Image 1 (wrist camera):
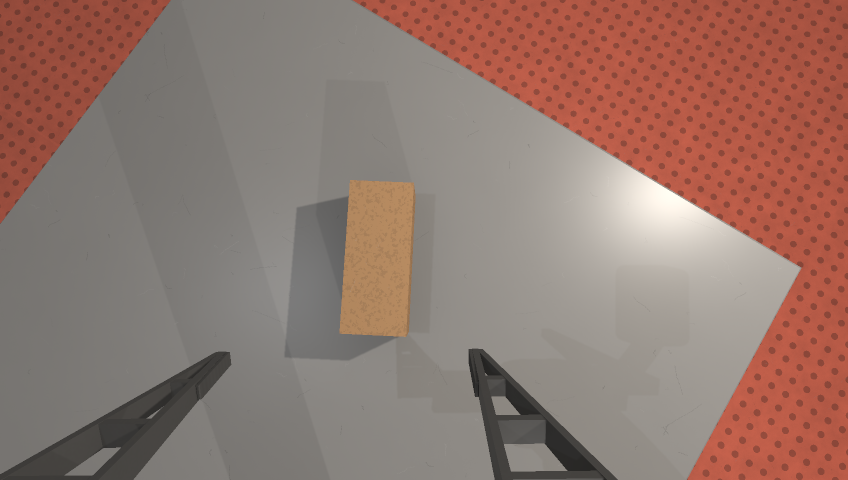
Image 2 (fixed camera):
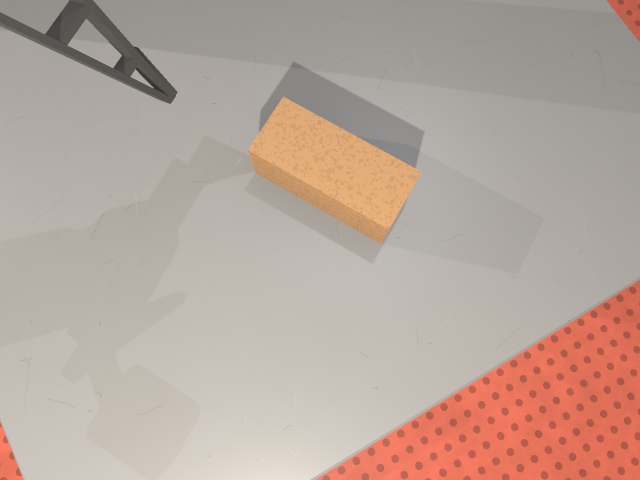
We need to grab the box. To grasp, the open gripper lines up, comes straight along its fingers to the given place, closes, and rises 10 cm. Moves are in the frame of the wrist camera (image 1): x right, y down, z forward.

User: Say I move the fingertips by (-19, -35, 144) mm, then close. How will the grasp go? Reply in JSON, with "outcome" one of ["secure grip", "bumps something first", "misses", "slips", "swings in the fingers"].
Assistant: {"outcome": "secure grip"}

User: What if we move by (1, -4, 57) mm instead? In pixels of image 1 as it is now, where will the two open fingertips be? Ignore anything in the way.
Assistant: (283, 319) and (459, 317)

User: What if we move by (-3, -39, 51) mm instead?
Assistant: (271, 247) and (452, 244)

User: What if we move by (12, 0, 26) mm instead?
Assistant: (286, 342) and (491, 339)

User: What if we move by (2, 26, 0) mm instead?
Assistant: (237, 428) and (474, 426)
